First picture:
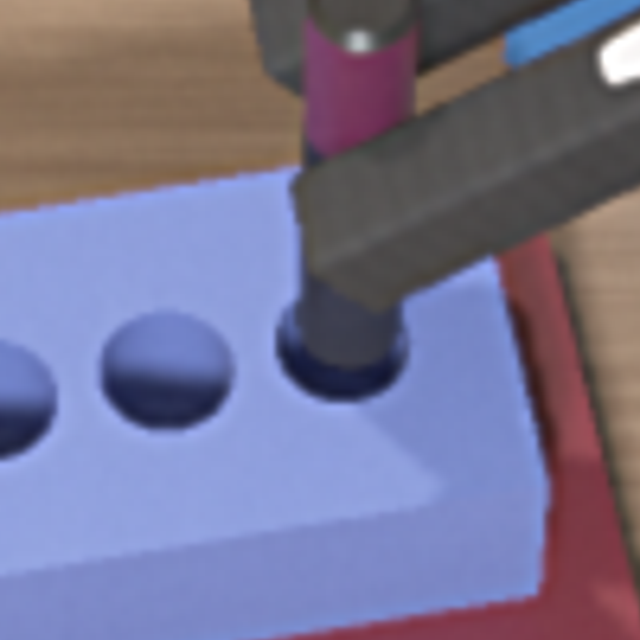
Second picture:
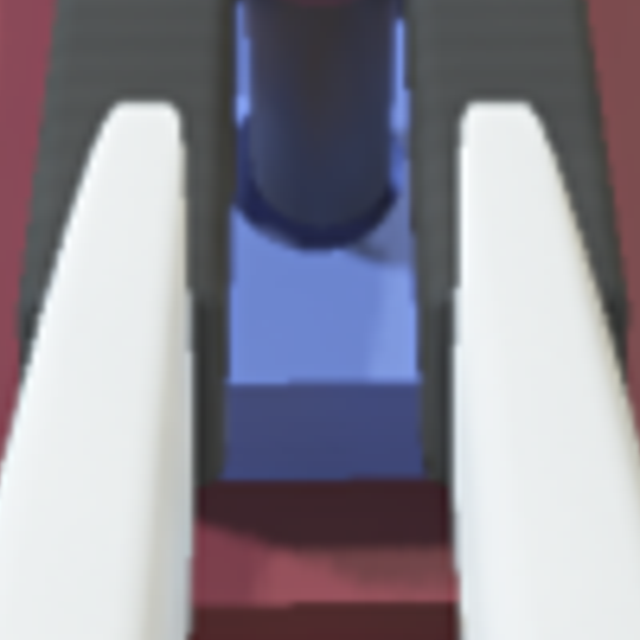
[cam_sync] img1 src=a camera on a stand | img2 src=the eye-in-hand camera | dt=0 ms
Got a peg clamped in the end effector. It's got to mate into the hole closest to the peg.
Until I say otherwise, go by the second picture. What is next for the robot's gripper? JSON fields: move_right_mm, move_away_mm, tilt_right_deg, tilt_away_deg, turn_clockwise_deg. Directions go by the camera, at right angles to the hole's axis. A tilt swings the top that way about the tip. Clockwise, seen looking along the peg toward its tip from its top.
{"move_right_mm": -0.5, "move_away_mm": 0.6, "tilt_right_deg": 0, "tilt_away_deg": 0, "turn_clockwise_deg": 0}
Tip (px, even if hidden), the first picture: x=349, y=325
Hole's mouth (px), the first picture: x=342, y=343
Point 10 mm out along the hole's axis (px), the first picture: x=345, y=283
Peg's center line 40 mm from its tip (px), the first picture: x=360, y=74
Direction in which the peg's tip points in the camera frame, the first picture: [0.01, 0.59, 0.81]
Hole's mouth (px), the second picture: x=314, y=166
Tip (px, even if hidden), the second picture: x=322, y=164
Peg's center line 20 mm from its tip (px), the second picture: x=321, y=32
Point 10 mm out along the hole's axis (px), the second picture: x=313, y=104
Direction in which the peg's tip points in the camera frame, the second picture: [0.00, 0.54, 0.84]
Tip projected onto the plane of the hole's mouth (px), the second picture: x=322, y=175
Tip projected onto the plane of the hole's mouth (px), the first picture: x=348, y=337
